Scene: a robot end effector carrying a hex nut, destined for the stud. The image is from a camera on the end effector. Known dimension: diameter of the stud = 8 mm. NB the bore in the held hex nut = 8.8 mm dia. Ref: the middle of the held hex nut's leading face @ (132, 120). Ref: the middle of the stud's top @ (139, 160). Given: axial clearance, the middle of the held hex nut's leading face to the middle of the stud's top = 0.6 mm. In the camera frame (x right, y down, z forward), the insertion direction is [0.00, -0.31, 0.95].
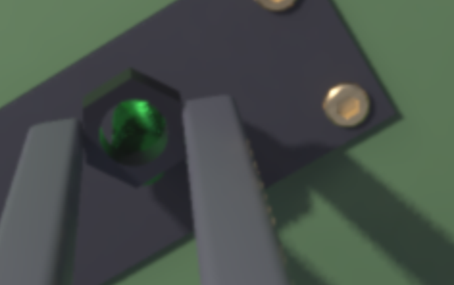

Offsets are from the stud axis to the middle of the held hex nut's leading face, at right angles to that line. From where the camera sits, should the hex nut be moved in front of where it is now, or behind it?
behind

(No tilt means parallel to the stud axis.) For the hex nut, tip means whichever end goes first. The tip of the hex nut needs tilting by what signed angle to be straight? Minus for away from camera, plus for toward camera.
+4°

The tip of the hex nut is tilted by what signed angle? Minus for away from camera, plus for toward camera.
-4°

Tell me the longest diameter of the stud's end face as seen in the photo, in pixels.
56

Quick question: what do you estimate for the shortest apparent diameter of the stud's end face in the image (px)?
53

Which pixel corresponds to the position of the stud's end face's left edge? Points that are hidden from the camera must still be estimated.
(111, 160)

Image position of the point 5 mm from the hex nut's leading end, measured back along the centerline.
(133, 130)

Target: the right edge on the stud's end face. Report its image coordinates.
(168, 159)

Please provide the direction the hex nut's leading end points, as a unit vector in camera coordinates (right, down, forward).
[-0.02, -0.25, 0.97]

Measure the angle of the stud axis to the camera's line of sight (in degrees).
20

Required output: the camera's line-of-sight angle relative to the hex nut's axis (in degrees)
15

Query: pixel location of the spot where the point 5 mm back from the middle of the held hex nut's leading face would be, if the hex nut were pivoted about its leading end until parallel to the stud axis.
(133, 132)

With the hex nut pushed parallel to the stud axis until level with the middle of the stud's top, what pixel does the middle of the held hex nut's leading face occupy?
(132, 118)

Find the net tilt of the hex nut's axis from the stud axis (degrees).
4
